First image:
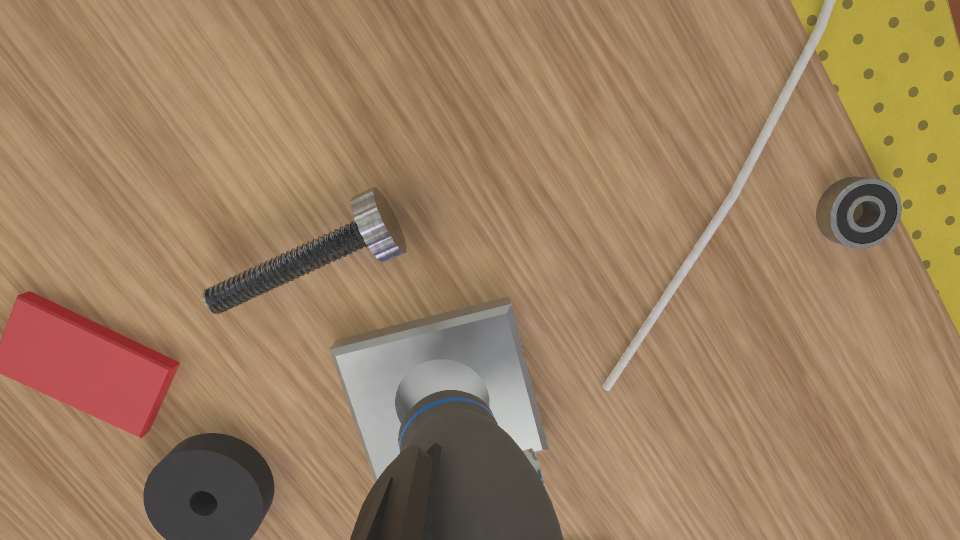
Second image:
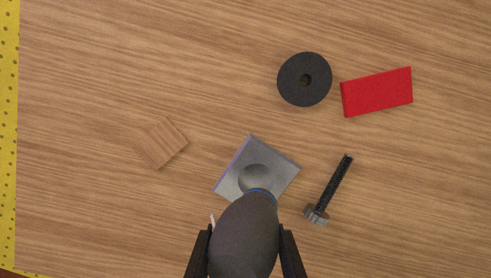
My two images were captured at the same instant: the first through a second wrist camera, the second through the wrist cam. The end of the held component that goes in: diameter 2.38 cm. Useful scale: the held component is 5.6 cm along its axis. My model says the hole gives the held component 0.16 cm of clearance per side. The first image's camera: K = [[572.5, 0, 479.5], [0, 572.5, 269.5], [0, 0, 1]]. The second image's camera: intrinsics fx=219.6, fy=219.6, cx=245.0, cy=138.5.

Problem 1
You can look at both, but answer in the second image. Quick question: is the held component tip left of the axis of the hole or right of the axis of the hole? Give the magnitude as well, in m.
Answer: 0.001 m right
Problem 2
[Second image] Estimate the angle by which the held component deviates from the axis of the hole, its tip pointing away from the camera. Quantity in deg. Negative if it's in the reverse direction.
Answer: -1
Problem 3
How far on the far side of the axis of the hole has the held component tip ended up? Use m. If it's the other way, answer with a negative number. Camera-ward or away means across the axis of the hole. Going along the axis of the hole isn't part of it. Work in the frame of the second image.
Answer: 0.005
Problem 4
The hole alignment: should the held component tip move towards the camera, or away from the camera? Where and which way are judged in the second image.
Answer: Towards
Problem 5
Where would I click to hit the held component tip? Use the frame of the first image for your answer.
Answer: [445, 427]
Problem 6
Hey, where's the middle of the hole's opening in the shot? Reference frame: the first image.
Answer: [442, 403]
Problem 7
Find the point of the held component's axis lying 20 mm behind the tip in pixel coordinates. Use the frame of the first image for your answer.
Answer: [462, 483]
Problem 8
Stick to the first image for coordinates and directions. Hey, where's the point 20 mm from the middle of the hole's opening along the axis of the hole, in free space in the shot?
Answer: [437, 439]
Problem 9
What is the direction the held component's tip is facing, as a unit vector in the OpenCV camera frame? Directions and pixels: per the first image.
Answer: [-0.23, -0.35, 0.91]
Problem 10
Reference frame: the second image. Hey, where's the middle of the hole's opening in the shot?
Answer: [256, 180]
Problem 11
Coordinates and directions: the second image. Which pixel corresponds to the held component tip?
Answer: [259, 202]
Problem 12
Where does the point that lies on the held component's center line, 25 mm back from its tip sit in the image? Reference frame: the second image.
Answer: [250, 227]
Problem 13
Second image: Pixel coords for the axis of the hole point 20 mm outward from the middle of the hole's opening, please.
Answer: [257, 193]
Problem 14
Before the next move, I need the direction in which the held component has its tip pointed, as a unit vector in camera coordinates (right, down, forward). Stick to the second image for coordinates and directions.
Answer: [0.26, -0.27, 0.93]
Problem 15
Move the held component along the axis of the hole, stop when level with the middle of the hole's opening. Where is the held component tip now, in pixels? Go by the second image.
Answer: [257, 187]
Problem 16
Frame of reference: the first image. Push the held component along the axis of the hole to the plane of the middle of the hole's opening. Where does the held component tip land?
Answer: [450, 388]
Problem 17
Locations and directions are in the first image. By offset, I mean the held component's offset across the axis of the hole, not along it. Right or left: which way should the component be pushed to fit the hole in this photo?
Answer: It should be pushed to the left.
